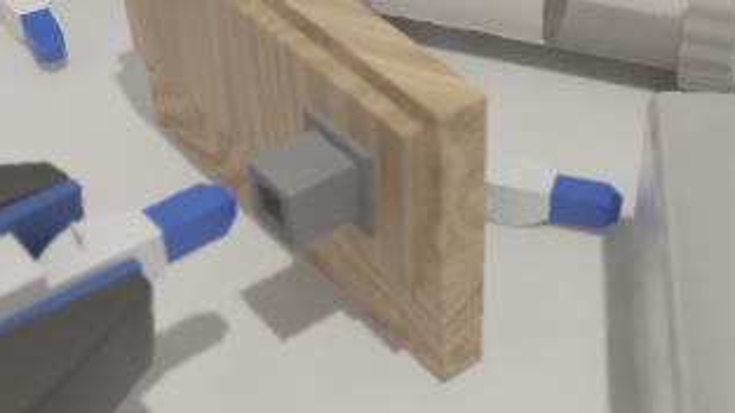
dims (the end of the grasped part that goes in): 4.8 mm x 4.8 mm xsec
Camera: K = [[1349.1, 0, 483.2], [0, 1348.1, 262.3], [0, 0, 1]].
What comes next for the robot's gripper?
Move the grasped part 2.7 mm down in the image. Then guide it straight in.
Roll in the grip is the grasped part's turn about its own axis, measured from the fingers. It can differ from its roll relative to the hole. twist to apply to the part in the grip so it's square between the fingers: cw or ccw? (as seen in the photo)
cw
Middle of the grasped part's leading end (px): x=230, y=200
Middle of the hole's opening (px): x=271, y=206
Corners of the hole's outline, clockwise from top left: x=256, y=178, x=281, y=201, x=285, y=233, x=261, y=211
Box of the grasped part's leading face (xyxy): [223, 186, 238, 213]
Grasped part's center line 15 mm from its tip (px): x=113, y=258
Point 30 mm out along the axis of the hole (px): x=31, y=327
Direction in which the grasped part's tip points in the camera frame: [0.76, -0.44, 0.48]
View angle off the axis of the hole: 68°
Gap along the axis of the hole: 3.9 mm
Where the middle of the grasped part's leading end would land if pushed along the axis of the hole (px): x=259, y=186
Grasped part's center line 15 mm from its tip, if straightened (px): x=113, y=258
